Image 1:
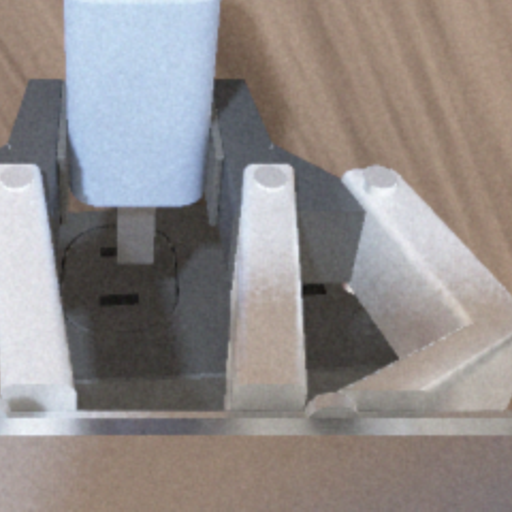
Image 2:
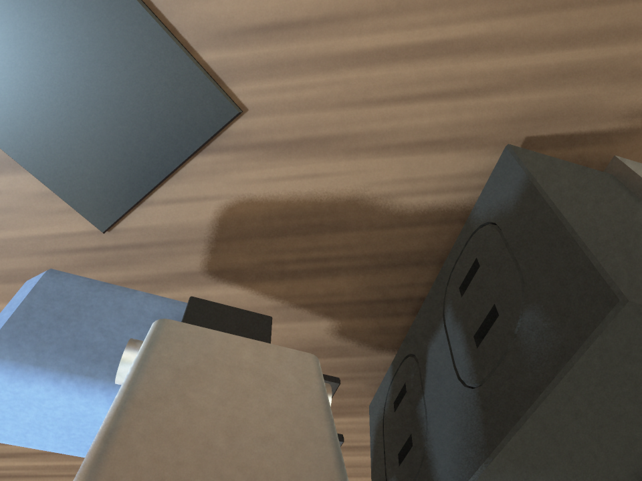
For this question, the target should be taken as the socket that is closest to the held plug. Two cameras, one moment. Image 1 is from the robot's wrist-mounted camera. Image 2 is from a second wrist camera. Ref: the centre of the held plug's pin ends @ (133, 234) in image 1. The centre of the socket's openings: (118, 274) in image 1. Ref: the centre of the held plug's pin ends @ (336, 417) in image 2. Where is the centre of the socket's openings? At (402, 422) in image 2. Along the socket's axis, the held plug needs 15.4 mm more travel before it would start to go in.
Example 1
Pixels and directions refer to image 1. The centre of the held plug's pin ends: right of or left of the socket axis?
right

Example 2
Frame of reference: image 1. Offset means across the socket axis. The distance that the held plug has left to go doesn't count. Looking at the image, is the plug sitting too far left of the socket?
No

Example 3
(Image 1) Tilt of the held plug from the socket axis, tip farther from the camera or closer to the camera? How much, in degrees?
5° farther

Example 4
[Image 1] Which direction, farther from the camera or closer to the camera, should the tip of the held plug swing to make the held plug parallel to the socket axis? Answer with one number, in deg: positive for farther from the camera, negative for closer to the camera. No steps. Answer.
-5

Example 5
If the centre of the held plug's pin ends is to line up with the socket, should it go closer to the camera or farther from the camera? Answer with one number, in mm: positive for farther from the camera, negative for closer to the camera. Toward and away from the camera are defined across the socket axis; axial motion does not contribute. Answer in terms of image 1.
+5.7

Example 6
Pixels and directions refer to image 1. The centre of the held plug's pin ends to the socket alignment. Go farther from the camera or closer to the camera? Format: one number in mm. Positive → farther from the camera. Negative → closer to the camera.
+5.7

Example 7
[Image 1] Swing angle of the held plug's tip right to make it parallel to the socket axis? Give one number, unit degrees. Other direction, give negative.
+5

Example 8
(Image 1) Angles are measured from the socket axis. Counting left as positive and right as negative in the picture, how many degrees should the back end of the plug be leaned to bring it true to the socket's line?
5°
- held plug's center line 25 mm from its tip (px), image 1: (136, 129)
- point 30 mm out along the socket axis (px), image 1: (106, 153)
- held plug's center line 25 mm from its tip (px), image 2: (209, 390)
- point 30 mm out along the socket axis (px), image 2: (264, 390)
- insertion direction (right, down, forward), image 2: [0.96, 0.25, 0.09]
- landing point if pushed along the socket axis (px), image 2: (411, 434)
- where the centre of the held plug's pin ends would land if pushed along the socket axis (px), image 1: (139, 294)
